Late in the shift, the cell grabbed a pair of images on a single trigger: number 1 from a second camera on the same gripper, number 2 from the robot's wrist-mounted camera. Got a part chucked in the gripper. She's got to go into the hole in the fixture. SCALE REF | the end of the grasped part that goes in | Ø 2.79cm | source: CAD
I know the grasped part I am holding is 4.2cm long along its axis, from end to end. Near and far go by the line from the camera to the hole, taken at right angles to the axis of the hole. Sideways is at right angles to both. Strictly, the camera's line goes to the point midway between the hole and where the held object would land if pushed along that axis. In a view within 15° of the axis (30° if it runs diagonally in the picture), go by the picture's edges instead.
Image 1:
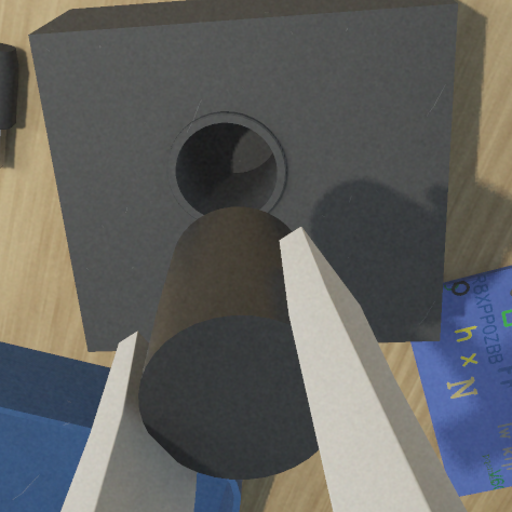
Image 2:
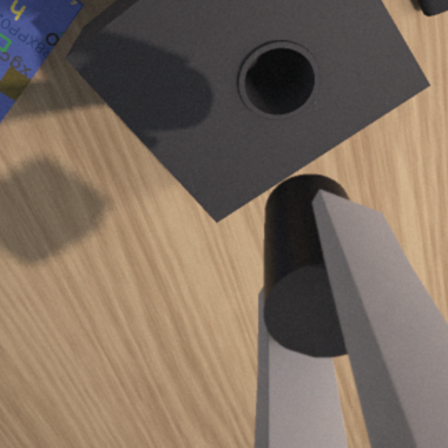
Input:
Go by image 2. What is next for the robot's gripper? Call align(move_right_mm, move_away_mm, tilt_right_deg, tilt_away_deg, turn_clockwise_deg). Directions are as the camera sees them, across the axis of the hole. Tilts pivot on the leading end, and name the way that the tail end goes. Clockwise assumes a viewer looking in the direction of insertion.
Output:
align(6.1, -9.2, 4, 1, 0)
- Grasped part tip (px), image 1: [237, 267]
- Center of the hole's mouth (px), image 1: [226, 173]
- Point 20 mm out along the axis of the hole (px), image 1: [220, 198]
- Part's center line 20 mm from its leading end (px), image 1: [238, 322]
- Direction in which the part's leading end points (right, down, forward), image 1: [0.00, -0.50, 0.86]
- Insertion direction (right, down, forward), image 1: [0.07, -0.47, 0.88]
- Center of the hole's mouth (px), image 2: [279, 82]
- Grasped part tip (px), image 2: [307, 210]
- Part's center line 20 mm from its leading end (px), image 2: [315, 252]
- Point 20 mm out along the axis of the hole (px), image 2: [287, 101]
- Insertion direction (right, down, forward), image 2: [-0.07, -0.48, 0.87]
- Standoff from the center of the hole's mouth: 77.2 mm
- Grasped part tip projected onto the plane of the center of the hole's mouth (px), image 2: [272, 107]
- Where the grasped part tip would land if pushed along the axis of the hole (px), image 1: [254, 146]
